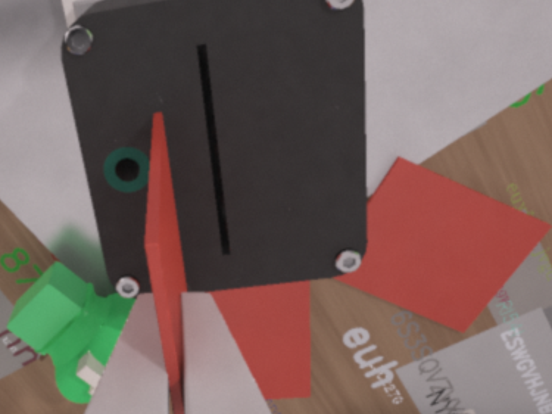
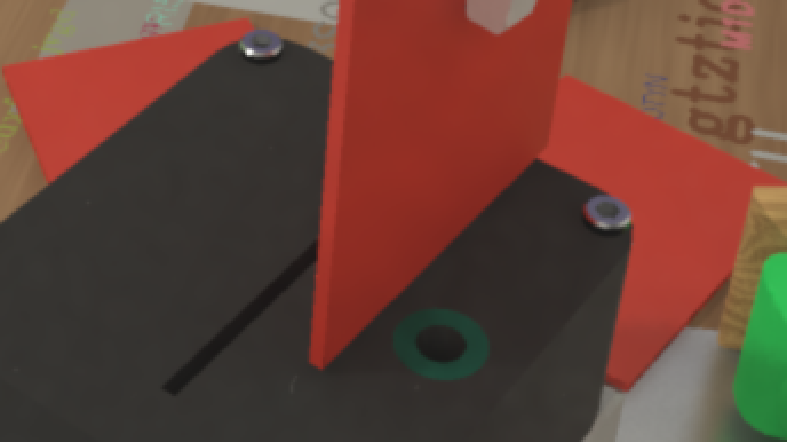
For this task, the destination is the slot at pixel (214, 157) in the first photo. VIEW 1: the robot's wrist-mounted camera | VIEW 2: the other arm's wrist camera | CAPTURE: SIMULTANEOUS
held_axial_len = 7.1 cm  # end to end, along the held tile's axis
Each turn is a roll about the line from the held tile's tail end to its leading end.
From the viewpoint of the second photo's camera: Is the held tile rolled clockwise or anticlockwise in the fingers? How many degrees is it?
6 degrees anticlockwise
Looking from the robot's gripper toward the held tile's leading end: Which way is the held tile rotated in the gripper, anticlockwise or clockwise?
Anticlockwise
